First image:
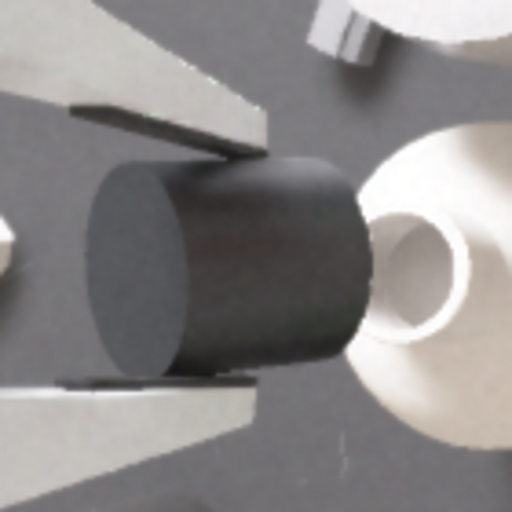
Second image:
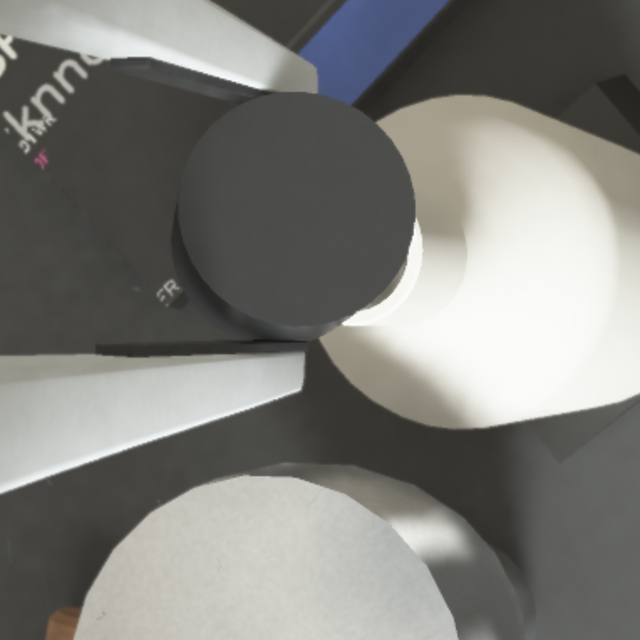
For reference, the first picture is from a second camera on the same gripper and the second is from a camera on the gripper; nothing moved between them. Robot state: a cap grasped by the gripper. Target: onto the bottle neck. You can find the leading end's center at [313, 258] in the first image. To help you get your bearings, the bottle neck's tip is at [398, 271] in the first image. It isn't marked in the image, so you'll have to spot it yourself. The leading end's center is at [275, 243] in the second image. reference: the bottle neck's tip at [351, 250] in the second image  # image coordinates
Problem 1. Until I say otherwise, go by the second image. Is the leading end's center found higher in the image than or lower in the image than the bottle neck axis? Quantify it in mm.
0.0 mm
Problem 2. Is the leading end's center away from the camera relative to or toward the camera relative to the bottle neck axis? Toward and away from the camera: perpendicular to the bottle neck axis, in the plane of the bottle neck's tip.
Toward
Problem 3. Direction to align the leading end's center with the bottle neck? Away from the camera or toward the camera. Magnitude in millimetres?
Away, 1.3 mm
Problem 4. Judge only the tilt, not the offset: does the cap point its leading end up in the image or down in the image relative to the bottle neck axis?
Down
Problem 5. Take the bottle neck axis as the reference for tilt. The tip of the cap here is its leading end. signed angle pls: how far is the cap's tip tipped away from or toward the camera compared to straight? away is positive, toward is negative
+32°
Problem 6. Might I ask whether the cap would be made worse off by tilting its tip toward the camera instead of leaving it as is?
No
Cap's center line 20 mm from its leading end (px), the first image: [151, 271]
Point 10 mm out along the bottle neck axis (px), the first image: [368, 266]
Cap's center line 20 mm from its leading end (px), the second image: [295, 211]
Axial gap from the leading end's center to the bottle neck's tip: 22.7 mm
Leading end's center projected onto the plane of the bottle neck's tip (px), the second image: [361, 251]
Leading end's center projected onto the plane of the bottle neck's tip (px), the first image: [388, 270]
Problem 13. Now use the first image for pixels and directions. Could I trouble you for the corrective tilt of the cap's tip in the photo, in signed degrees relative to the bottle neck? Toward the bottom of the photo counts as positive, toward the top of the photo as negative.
+11°
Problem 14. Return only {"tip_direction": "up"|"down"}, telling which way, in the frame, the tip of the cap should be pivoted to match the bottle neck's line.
{"tip_direction": "down"}
